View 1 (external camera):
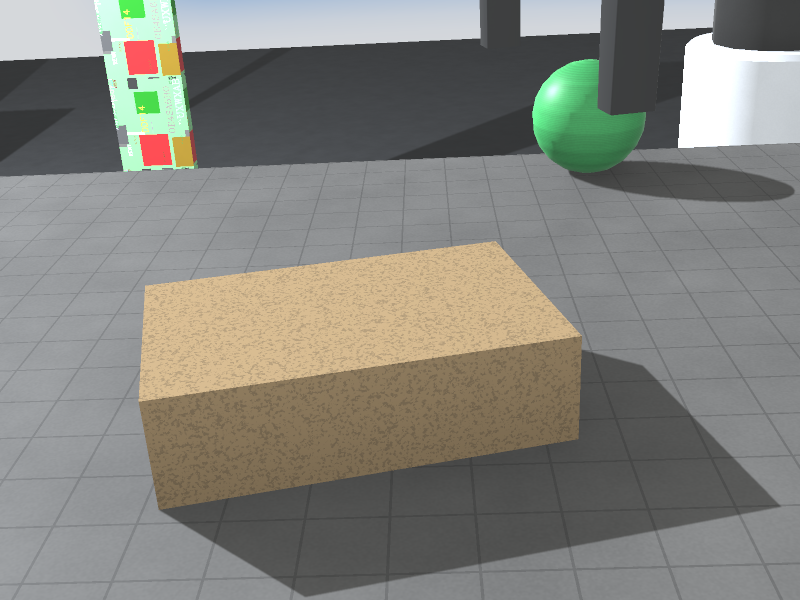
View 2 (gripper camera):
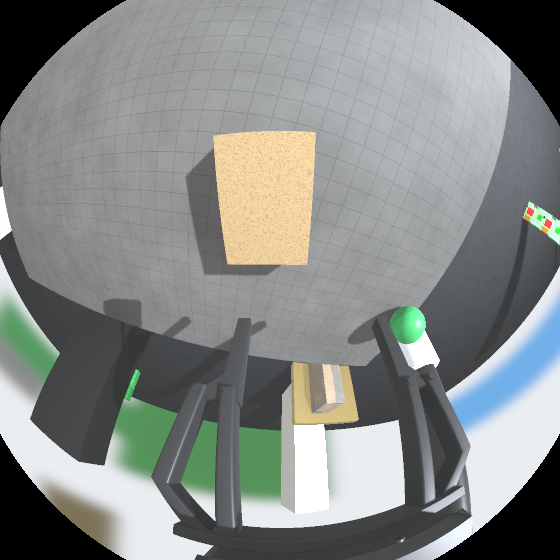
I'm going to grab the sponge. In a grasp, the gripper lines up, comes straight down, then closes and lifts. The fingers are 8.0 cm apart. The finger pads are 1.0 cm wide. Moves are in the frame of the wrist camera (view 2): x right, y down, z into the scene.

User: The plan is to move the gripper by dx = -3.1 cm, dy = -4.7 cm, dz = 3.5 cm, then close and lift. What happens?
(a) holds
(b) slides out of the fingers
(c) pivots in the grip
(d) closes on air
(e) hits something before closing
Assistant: a
